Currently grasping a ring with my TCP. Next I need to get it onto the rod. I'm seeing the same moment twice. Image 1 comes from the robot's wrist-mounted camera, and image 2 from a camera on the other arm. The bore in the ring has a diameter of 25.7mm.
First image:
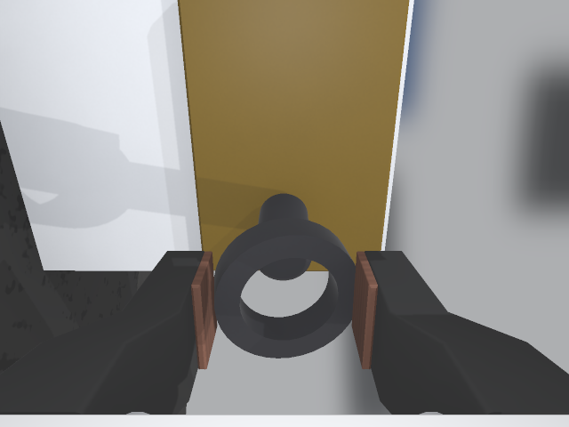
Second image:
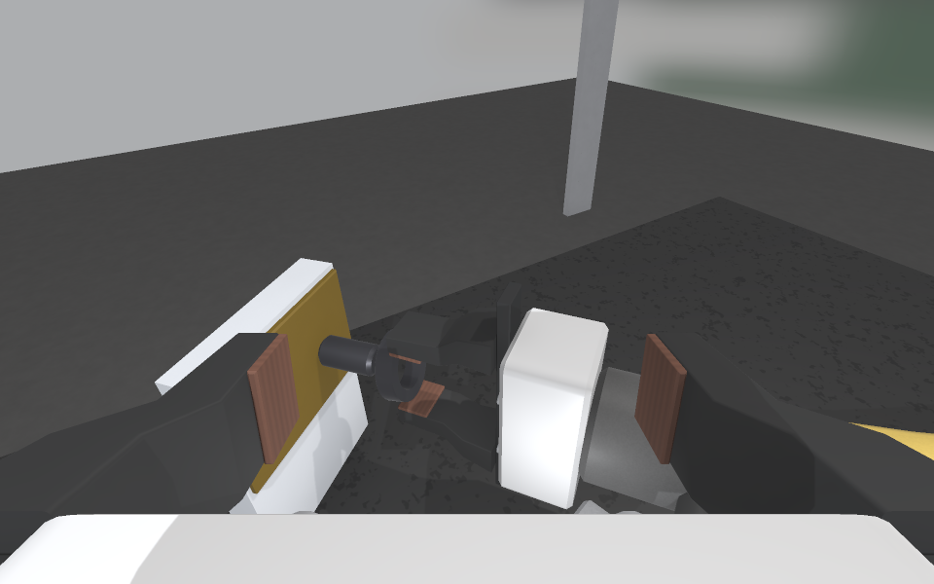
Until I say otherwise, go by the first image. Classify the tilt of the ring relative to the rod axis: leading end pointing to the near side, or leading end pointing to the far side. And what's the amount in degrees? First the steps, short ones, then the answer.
Leading end at [283, 279]
10 mm back along its center line: [289, 301]
If it were straight, that would be at [283, 302]
The difference has a component of 0.3 px to the near side
At about 3.17 px/mm, that's 0.3 / 3.17 = 0.1 mm
Its tail end leans asin(0.1 / 10) = 1° that way, so its leading end points to the far side
Final answer: Far side, 1 degree
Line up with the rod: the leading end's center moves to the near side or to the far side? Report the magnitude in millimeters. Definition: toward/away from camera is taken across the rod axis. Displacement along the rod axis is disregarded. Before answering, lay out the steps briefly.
The first image: leading end at [283, 279], rod at [282, 259]
The second image: leading end at [393, 363], rod at [377, 361]
Let g be the gap along the axis, d the offset away from the first image's camera, and s the offset to the right in the first image
s ≈ 0.3 mm
In the first image it looks 5.5 mm out along the axis: 0.53 g + 0.85 d = 5.5
In the second image it looks 9.0 mm out along the axis: 0.91 g + 0.29 d - 0.3 s = 9.0
Solving: g = 9.9 mm, d = 0.3 mm
Final answer: Near side, 0.3 mm
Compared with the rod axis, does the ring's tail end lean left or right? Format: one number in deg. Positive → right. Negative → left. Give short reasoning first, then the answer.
Leading end at [283, 279]
10 mm back along its center line: [289, 301]
If it were straight, that would be at [283, 302]
The difference has a component of 6.6 px right
At about 3.9 px/mm, that's 6.6 / 3.9 = 1.7 mm
Its tail end leans asin(1.7 / 10) = 10° that way, so its leading end points left
Final answer: +10
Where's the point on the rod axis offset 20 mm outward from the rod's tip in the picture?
[282, 301]
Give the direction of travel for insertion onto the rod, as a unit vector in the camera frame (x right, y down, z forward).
[0.01, -0.43, 0.90]
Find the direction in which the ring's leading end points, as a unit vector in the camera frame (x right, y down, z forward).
[-0.16, -0.42, 0.89]
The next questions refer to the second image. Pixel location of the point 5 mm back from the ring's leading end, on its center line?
[402, 364]
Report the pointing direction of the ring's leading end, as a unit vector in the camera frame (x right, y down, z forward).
[-0.93, -0.02, 0.36]
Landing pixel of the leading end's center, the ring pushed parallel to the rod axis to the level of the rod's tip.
[377, 360]
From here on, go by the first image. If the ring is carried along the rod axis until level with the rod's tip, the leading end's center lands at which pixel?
[283, 260]
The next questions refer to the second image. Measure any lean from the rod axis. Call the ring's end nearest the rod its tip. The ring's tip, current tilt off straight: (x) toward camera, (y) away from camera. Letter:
y
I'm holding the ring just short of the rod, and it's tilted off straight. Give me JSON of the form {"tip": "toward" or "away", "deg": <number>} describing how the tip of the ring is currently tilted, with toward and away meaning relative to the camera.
{"tip": "away", "deg": 7}
